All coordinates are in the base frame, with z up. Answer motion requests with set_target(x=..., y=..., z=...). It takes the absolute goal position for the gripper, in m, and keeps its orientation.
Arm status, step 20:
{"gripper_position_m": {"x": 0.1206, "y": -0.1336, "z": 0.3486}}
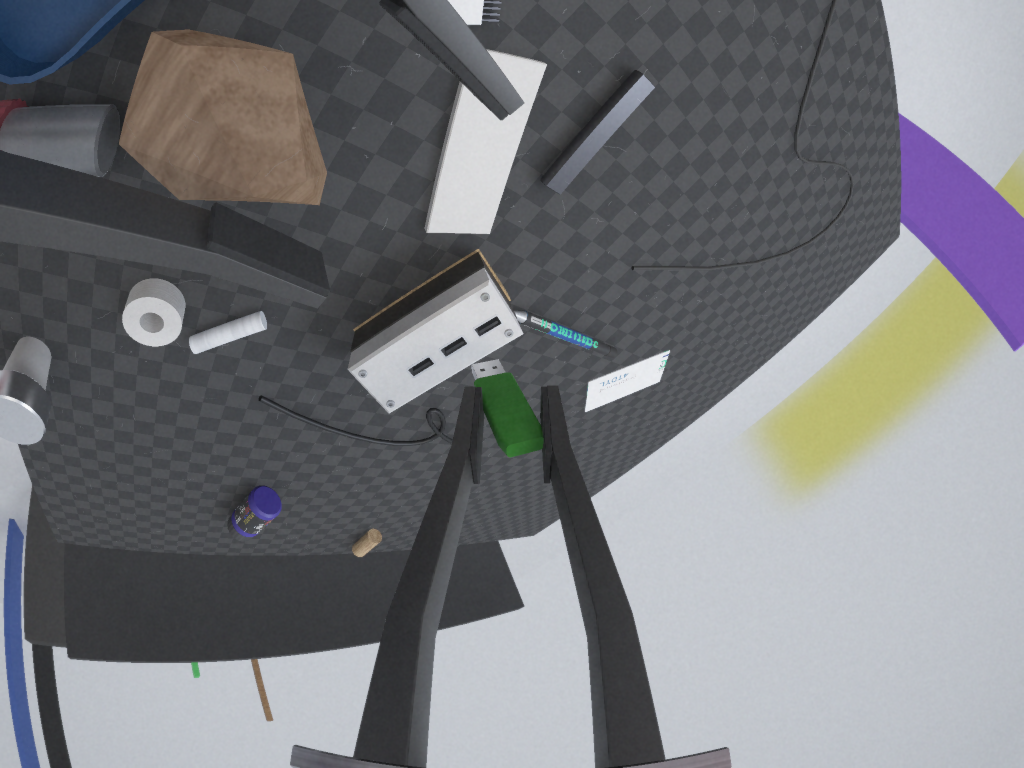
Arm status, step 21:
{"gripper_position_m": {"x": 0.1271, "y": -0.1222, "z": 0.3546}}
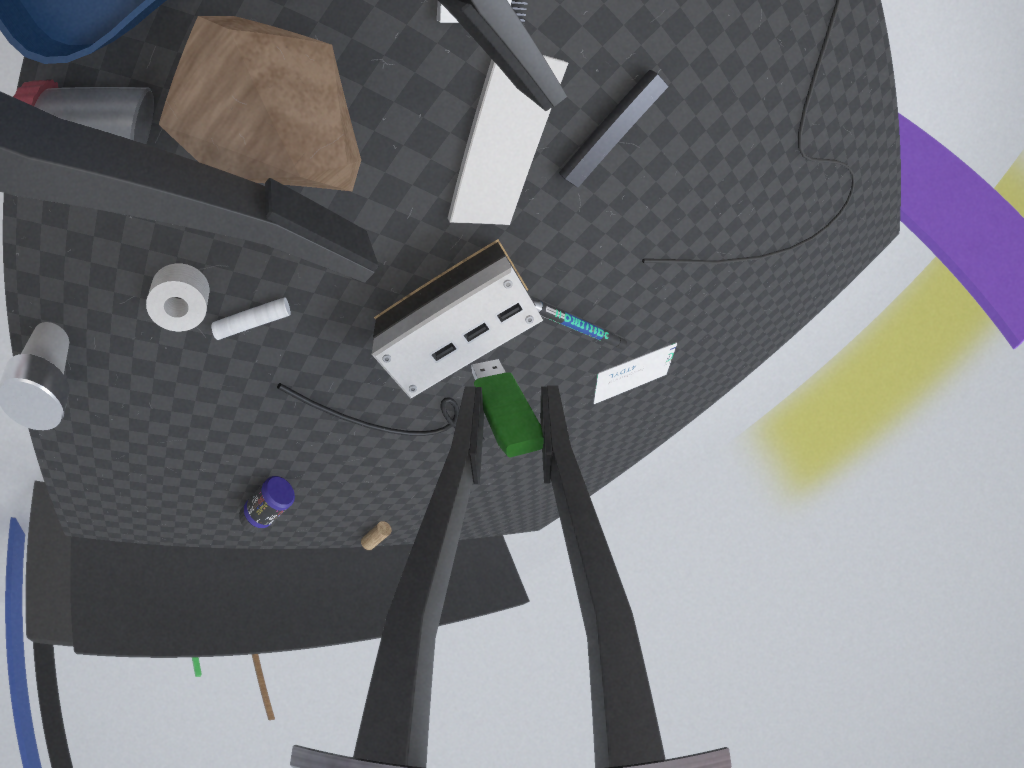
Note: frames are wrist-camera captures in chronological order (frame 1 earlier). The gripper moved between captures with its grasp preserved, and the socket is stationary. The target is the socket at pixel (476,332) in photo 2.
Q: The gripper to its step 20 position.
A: set_target(x=0.1206, y=-0.1336, z=0.3486)

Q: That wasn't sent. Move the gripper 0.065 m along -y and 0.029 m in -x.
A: set_target(x=0.0981, y=-0.1872, z=0.3546)
